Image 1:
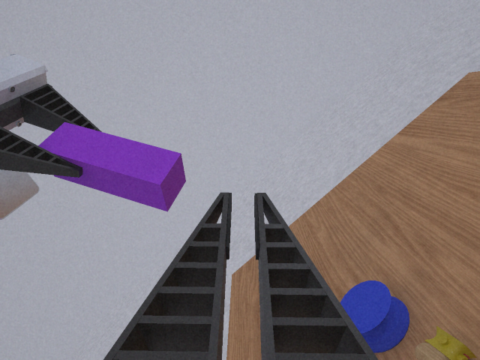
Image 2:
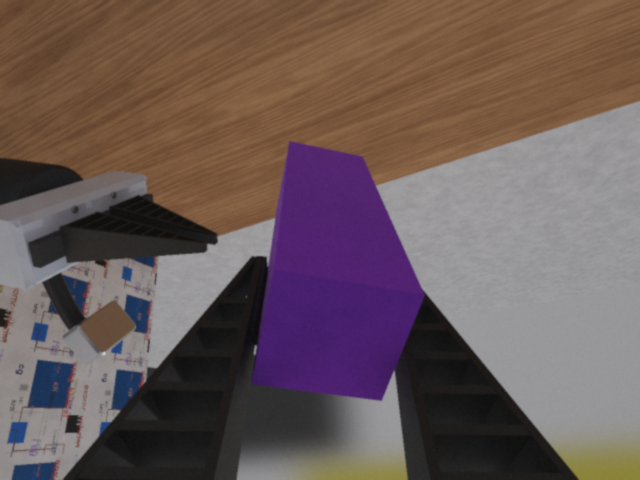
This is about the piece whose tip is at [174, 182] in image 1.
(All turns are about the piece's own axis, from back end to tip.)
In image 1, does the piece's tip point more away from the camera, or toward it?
Toward
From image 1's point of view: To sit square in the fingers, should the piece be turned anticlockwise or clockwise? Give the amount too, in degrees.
Clockwise, 12 deg
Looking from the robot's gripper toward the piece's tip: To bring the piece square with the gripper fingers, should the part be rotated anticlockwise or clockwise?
Anticlockwise
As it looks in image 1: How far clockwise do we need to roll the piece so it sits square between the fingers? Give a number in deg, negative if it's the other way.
12
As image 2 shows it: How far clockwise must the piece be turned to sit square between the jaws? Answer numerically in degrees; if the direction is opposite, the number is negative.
-12
